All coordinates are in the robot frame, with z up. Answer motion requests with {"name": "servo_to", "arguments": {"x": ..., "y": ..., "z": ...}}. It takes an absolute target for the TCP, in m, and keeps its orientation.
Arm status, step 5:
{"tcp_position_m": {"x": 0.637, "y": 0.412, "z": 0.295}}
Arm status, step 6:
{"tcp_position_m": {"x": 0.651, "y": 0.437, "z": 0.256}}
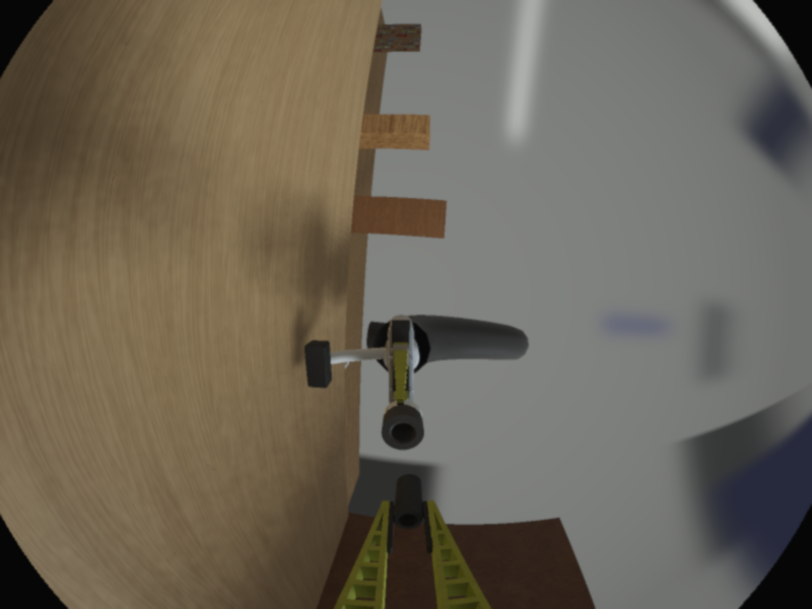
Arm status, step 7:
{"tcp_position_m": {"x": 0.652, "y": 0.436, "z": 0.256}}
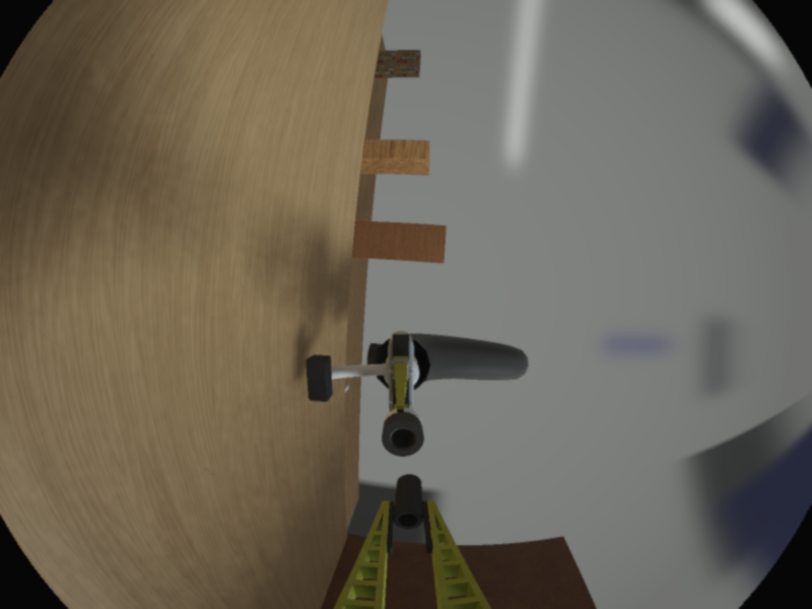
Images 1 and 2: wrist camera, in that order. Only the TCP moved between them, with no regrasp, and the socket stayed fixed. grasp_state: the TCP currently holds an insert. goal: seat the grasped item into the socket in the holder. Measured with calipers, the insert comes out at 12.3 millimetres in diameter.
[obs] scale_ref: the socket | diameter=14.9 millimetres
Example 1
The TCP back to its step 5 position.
{"name": "servo_to", "arguments": {"x": 0.637, "y": 0.412, "z": 0.295}}

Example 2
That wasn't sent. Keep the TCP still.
{"name": "servo_to", "arguments": {"x": 0.652, "y": 0.436, "z": 0.256}}
